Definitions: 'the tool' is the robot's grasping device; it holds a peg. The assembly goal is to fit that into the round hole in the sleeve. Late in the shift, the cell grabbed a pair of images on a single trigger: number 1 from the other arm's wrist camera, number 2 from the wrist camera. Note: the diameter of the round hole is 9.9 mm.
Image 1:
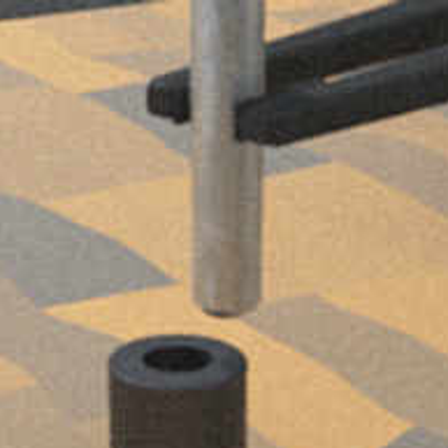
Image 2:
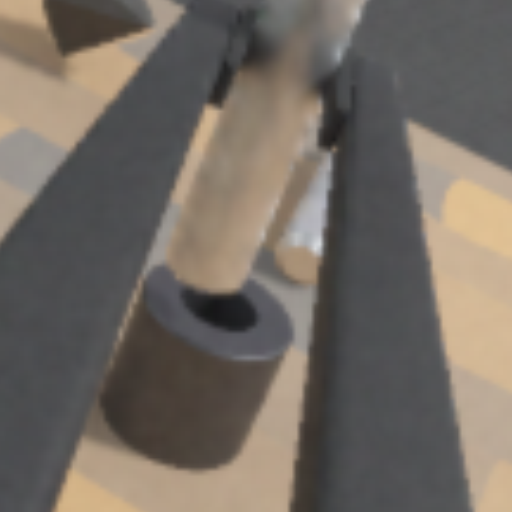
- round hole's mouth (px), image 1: (177, 359)
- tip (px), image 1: (227, 310)
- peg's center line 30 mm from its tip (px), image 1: (227, 95)
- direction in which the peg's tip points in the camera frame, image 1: [-0.03, 0.88, 0.48]
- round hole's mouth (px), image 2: (219, 305)
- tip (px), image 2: (200, 277)
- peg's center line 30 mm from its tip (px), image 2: (295, 47)
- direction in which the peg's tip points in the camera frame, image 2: [-0.39, 0.88, 0.28]
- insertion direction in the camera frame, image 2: [-0.39, 0.88, 0.28]
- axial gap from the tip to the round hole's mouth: 0.64 cm
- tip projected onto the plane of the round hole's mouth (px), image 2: (182, 321)
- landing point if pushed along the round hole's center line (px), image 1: (226, 354)
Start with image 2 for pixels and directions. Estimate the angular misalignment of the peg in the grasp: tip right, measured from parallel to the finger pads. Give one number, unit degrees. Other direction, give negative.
0
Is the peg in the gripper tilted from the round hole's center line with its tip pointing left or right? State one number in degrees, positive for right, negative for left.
0
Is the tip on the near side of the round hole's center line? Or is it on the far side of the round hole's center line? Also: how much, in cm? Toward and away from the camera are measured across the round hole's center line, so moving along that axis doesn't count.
near side, 0.62 cm
